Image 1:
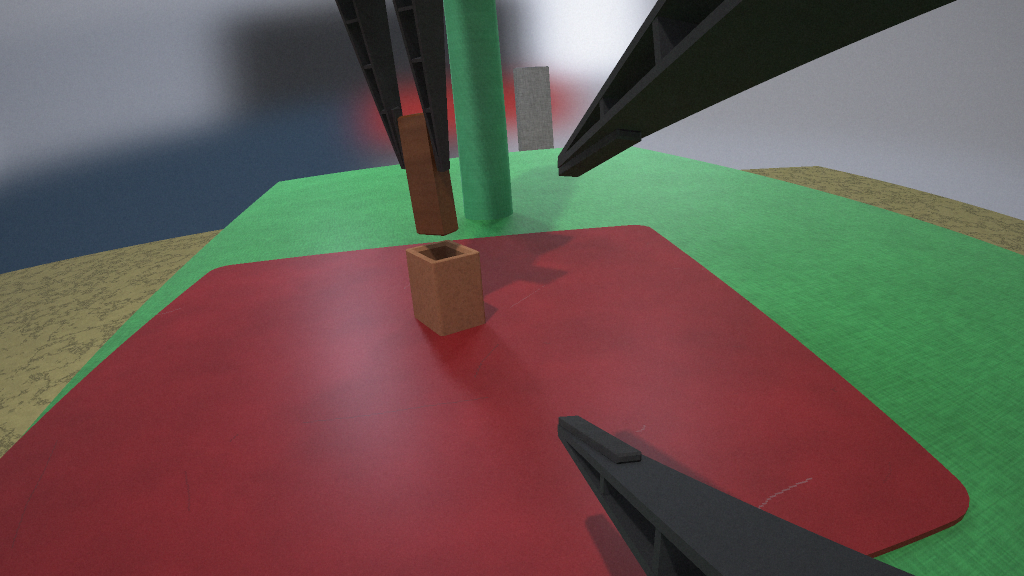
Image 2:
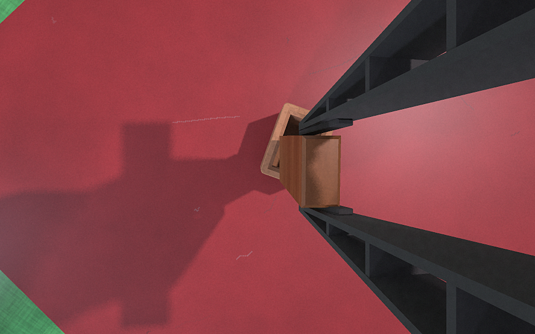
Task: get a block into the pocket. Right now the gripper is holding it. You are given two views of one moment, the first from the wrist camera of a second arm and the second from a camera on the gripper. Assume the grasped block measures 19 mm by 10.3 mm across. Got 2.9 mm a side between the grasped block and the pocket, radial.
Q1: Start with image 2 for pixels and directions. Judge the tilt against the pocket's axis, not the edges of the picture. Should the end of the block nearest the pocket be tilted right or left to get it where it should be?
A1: right
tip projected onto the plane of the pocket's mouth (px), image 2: (289, 157)
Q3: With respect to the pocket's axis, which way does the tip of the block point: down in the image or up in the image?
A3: up
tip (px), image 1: (437, 232)
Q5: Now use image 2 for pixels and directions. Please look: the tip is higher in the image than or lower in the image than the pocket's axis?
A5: lower
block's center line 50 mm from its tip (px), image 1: (420, 131)
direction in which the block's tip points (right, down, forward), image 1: [0.13, 0.93, 0.34]
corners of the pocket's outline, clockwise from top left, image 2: (290, 113), (324, 126), (306, 178), (272, 166)
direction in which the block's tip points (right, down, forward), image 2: [-0.07, -0.09, 0.99]
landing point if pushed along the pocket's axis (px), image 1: (439, 247)
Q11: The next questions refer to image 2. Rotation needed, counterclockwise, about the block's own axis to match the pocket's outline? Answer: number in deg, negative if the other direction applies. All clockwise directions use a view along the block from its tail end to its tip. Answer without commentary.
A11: -20
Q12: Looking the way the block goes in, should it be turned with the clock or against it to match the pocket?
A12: With it
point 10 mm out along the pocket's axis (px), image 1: (439, 230)
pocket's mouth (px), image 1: (441, 250)
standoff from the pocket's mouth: 0.7 cm
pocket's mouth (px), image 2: (298, 146)
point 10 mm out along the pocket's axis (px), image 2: (301, 145)
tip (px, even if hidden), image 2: (291, 158)
